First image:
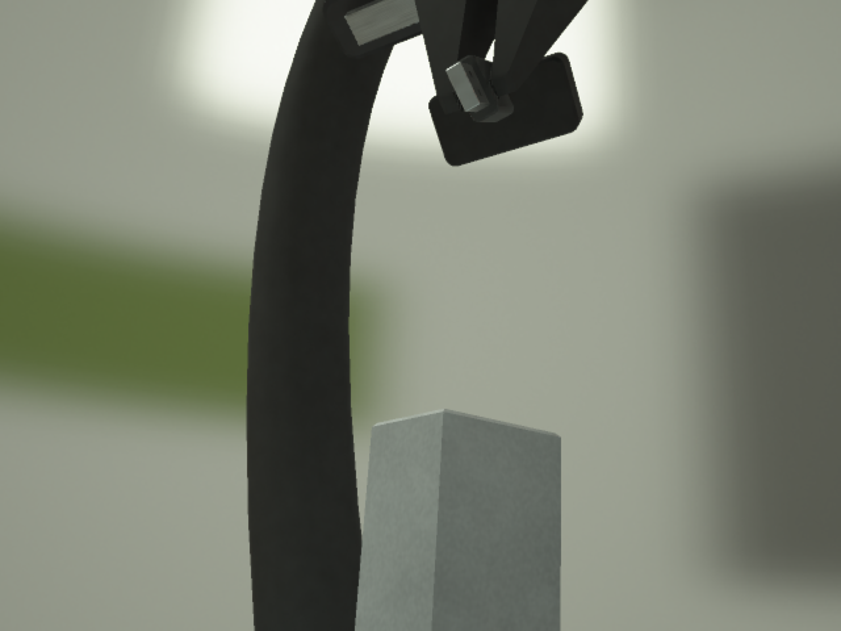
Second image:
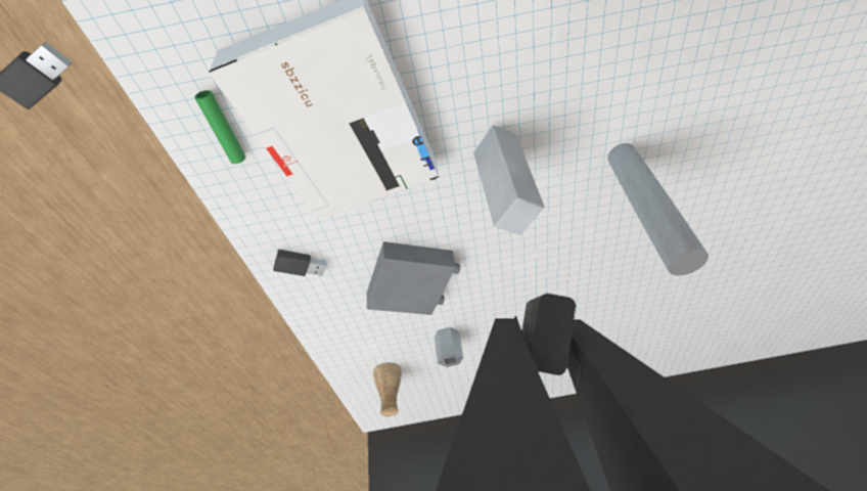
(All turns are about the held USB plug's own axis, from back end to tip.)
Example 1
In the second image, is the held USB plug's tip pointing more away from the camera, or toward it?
Away
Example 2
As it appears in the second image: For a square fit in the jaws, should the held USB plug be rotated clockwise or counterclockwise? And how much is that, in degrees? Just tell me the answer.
Counterclockwise, 11°
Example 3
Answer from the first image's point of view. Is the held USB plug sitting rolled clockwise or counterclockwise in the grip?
Counterclockwise
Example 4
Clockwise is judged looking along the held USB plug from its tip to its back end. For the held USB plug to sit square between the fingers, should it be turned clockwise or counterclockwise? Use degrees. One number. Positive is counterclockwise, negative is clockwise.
-11
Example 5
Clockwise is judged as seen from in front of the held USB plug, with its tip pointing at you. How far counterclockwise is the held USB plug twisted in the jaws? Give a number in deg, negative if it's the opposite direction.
11
